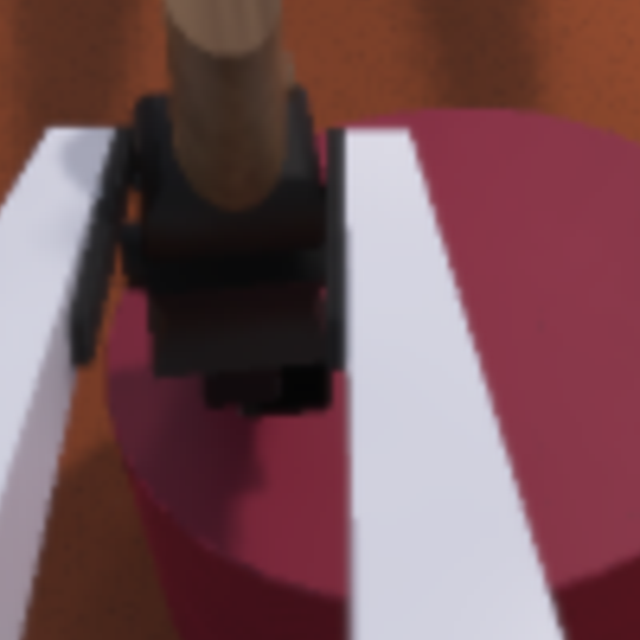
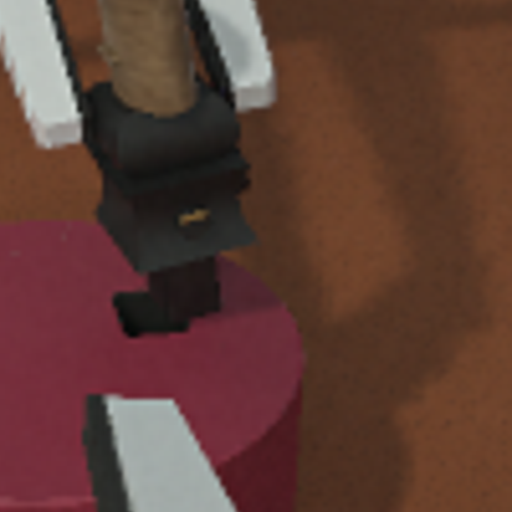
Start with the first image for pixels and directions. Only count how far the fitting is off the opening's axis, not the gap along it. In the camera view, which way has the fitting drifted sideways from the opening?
To the left
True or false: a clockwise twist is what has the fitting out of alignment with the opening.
False
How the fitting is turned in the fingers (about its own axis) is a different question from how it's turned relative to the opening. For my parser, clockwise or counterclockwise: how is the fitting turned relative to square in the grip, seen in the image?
counterclockwise
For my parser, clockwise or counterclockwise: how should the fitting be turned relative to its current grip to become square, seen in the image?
clockwise
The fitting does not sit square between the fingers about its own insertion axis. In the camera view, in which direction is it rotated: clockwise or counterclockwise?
Counterclockwise
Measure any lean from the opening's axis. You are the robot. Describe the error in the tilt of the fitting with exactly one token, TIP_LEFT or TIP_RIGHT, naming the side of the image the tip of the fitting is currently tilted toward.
TIP_LEFT
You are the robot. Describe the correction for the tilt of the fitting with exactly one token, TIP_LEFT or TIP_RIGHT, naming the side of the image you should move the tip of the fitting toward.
TIP_RIGHT
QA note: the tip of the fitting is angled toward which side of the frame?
Left
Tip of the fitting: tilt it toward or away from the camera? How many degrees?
Toward, 3.9°
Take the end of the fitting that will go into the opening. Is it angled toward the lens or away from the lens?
Away from the lens
